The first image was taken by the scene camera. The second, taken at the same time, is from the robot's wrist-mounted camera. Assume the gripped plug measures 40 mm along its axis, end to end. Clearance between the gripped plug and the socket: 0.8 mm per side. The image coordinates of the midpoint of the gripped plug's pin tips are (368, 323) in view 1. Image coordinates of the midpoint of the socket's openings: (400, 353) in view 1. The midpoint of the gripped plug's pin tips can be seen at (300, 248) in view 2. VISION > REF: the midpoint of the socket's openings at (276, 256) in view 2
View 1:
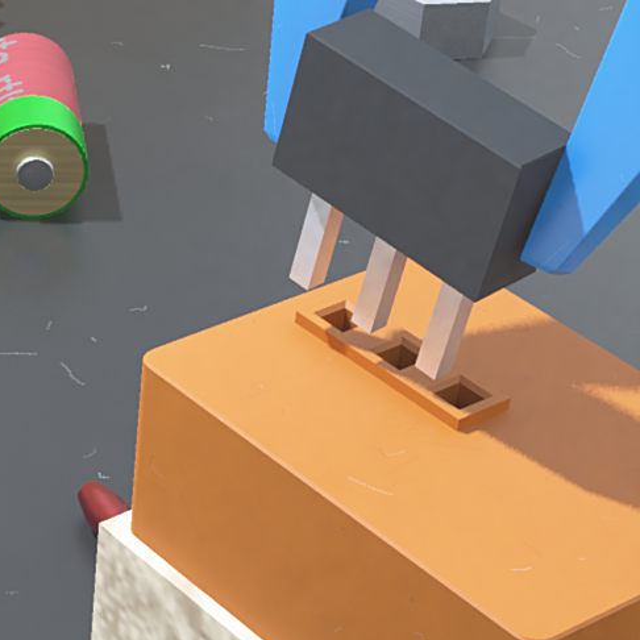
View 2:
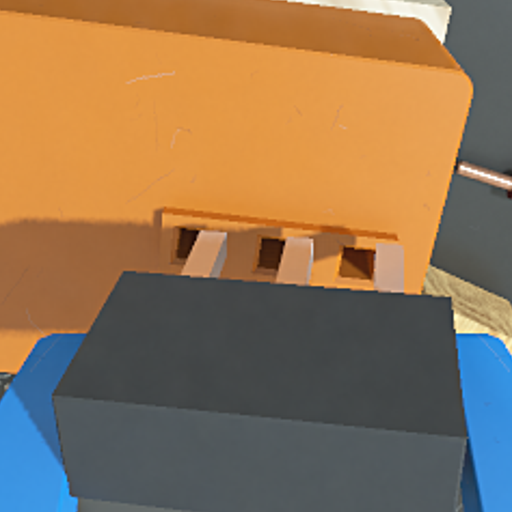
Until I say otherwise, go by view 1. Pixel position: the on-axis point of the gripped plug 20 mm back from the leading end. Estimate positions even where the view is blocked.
(404, 206)

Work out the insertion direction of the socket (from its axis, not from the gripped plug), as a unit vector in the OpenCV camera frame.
[-0.02, 0.81, 0.59]

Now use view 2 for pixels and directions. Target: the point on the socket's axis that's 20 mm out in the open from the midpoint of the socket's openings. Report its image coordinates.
(278, 340)

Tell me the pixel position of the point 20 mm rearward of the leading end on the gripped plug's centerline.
(280, 339)

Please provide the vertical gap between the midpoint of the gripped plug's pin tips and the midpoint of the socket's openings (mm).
5.3 mm

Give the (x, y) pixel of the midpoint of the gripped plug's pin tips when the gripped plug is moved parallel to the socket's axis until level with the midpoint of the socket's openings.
(298, 230)

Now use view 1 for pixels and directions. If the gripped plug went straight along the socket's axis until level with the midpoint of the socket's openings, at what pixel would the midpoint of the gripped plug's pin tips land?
(364, 355)

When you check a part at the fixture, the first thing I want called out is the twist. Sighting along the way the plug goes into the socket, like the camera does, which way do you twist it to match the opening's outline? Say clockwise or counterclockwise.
clockwise

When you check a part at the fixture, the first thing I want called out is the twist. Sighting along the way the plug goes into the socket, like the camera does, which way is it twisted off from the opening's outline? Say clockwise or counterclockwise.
counterclockwise

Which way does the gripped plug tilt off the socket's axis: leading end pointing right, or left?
Left

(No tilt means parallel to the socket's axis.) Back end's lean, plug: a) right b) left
a

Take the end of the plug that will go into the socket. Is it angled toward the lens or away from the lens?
Away from the lens

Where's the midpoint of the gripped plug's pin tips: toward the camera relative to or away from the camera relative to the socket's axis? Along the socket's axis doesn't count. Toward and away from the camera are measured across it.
Toward

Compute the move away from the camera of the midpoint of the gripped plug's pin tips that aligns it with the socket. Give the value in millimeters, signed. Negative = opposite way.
1.8
